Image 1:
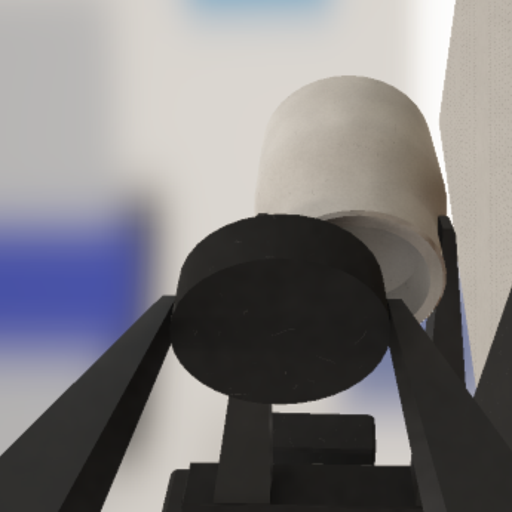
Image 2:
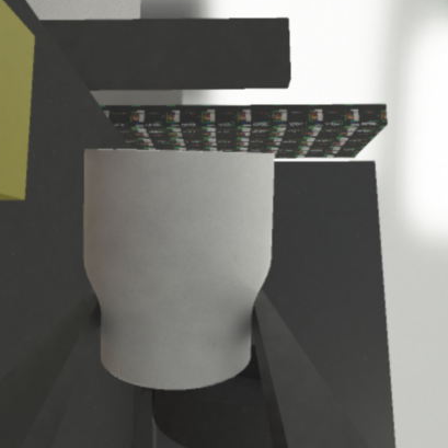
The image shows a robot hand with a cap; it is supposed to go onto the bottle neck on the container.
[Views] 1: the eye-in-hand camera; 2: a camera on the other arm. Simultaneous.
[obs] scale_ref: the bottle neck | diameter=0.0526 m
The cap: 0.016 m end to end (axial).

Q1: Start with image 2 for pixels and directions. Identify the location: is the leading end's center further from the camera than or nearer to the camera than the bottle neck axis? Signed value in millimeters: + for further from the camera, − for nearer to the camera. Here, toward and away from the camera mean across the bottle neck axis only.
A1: 3.1
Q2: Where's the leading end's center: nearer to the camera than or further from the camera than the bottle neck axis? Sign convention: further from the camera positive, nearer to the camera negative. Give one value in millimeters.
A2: 3.1
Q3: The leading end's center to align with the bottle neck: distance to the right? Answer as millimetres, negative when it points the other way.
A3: -20.9
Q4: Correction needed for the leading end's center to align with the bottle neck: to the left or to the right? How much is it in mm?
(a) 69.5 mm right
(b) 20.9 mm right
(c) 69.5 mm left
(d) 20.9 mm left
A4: d
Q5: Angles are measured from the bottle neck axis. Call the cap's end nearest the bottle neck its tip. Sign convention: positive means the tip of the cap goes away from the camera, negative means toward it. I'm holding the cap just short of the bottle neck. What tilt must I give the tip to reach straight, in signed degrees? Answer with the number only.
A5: -3
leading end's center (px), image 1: (281,291)
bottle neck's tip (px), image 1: (355,285)
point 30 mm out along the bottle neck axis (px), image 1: (360,369)
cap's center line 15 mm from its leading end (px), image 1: (280,334)
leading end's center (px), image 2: (233,368)
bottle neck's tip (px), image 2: (176,354)
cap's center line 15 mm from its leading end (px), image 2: (231,409)
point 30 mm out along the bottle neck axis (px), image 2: (174,436)
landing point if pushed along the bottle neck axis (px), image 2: (234,352)
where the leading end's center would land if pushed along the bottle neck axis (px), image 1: (282,276)
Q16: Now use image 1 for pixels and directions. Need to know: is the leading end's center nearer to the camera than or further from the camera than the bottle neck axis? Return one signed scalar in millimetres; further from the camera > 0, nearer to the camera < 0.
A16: -3.1
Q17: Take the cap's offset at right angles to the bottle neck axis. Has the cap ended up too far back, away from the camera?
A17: No
